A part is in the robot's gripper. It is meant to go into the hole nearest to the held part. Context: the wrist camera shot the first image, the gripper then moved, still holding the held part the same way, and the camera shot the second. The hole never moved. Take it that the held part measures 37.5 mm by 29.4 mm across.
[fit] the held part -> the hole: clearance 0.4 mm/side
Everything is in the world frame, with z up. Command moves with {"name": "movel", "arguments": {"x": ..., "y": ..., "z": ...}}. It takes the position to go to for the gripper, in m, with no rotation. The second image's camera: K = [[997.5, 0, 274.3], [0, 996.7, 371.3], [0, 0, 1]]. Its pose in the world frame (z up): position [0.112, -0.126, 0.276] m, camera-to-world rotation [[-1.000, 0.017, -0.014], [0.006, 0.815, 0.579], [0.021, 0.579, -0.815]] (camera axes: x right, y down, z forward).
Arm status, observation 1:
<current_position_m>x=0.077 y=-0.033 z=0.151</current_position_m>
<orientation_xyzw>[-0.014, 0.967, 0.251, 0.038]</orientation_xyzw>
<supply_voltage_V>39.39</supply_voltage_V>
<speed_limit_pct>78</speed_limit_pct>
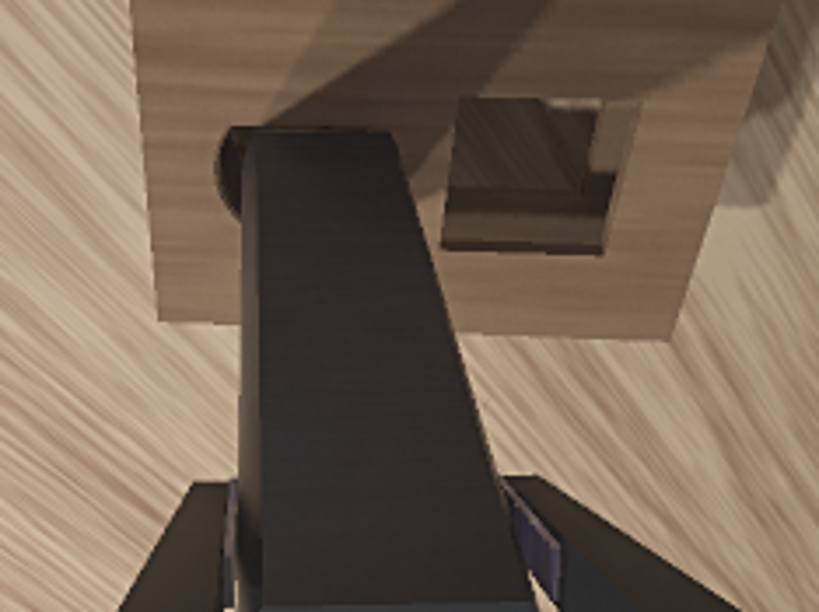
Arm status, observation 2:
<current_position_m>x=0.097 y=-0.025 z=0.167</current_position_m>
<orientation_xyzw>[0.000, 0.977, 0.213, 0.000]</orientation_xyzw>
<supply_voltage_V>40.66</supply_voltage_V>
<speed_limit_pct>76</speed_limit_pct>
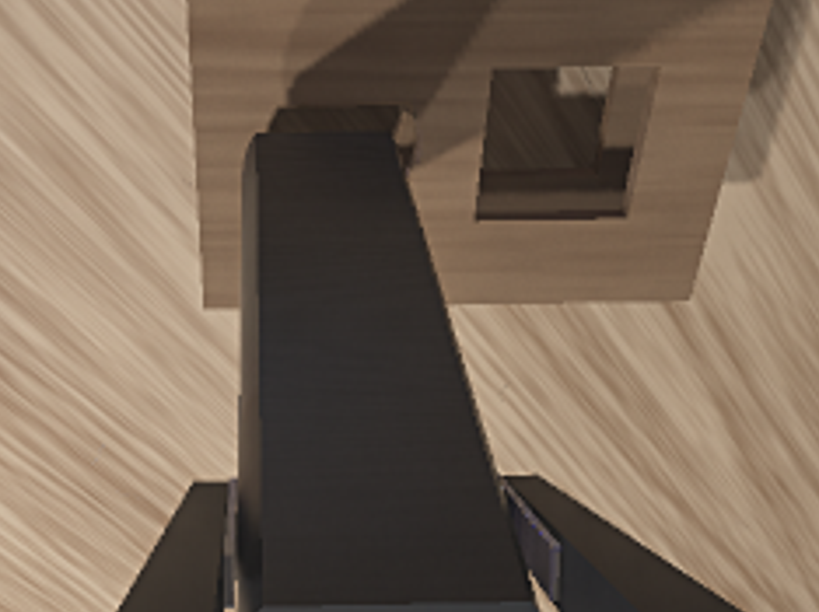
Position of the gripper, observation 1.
x=0.077 y=-0.033 z=0.151

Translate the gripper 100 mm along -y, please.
{"name": "movel", "arguments": {"x": 0.097, "y": -0.125, "z": 0.167}}
